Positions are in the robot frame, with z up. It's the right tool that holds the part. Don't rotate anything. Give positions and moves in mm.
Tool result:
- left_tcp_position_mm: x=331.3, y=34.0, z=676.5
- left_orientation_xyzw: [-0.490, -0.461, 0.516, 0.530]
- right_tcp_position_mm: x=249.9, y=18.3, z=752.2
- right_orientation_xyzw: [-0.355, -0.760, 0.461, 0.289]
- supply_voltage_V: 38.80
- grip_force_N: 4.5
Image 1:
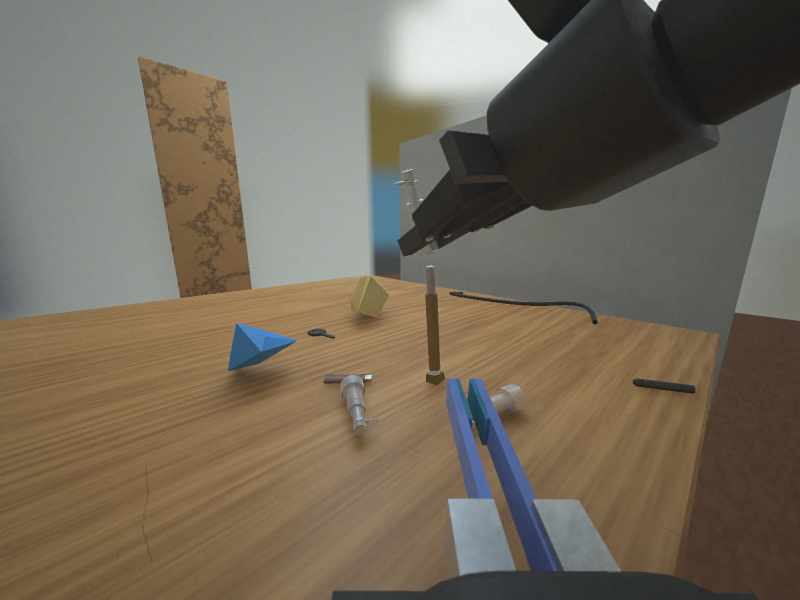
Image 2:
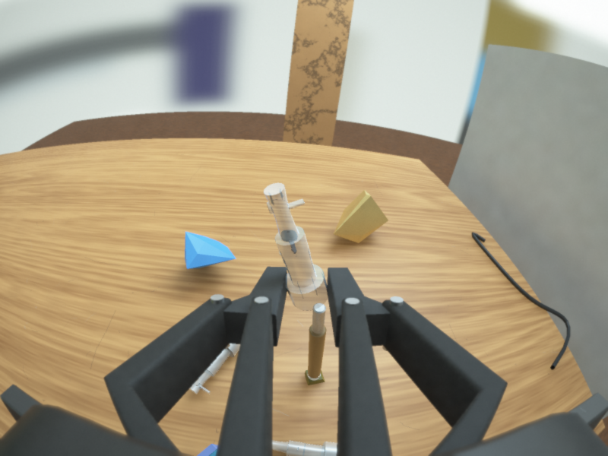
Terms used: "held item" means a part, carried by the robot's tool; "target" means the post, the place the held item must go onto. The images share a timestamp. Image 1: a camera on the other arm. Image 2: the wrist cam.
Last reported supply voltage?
38.80 V
